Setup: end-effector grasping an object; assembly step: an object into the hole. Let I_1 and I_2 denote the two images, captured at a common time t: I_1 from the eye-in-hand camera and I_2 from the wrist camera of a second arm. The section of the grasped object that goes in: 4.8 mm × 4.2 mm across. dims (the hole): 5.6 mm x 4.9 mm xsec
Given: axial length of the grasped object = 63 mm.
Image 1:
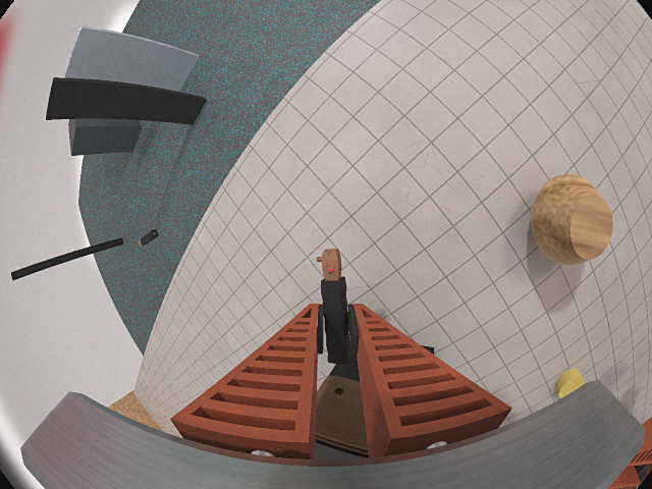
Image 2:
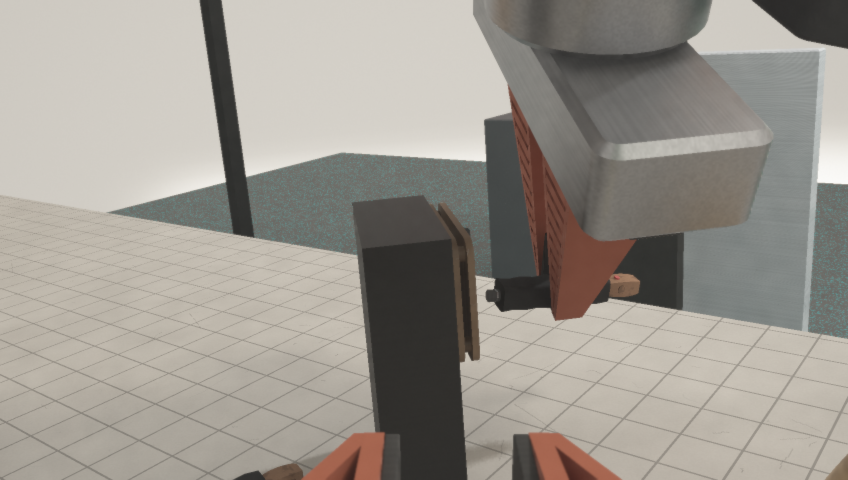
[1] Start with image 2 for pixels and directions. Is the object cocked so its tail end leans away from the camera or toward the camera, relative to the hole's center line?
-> away
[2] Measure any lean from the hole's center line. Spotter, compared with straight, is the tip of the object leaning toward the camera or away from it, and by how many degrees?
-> Toward the camera, 9°
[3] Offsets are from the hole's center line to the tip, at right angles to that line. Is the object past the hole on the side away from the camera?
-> Yes
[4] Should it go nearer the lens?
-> Yes
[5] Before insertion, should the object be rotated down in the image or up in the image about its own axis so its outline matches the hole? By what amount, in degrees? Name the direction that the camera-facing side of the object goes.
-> Hard to tell from this view: probably between 24° up and 7° down. I'd look again from closer, or from another side.
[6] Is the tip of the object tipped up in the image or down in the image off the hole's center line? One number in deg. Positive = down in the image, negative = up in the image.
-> -2
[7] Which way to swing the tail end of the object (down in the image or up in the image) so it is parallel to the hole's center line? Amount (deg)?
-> 2° up
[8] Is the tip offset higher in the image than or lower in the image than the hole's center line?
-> lower
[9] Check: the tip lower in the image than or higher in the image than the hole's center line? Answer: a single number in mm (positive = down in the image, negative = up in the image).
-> 6.0
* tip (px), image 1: [340, 365]
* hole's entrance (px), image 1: [339, 391]
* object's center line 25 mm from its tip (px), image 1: [336, 324]
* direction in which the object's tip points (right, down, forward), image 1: [0.09, 0.99, 0.12]
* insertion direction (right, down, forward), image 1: [0.00, 0.97, 0.26]
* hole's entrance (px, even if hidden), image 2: [452, 283]
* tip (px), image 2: [487, 296]
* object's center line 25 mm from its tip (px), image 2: [547, 291]
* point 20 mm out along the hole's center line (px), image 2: [505, 277]
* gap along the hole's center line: 13.3 mm
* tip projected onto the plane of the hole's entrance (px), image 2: [452, 300]
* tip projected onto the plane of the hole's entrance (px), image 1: [339, 381]
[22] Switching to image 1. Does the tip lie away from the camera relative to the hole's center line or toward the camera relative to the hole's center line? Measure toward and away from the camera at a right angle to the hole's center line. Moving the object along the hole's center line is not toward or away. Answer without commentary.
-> away
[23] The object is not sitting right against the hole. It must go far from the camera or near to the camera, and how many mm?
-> Near to the camera, by 8.0 mm.
